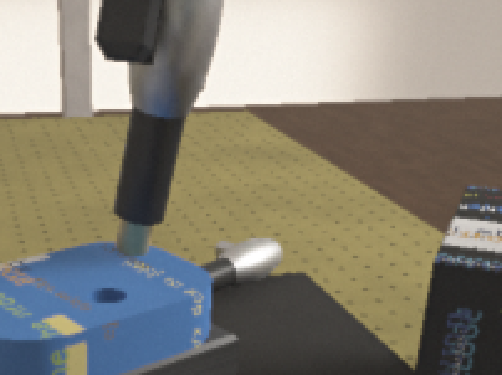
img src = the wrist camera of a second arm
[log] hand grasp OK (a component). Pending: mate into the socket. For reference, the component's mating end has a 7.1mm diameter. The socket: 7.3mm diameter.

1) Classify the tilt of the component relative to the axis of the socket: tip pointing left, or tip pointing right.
Left
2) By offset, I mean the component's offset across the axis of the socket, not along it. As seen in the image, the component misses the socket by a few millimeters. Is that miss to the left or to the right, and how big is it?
To the right, 4.8 mm
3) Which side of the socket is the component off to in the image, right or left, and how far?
Right, 4.8 mm
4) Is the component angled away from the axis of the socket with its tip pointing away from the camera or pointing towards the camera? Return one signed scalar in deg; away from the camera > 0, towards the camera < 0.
6
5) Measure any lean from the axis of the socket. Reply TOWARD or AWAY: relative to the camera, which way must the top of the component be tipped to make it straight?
AWAY
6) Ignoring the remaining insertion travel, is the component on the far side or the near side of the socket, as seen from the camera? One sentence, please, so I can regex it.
It is on the far side.
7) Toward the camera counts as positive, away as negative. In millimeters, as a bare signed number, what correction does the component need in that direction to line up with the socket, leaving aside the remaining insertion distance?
23.4
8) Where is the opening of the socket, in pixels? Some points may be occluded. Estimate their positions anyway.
(107, 295)
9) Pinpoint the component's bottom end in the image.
(131, 248)
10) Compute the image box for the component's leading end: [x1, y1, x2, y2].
[115, 241, 148, 256]
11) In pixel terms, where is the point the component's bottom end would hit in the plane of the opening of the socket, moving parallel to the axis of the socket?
(131, 252)
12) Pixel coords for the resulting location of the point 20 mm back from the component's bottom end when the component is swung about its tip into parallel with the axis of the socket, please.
(131, 153)
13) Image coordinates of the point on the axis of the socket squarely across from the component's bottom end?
(107, 291)
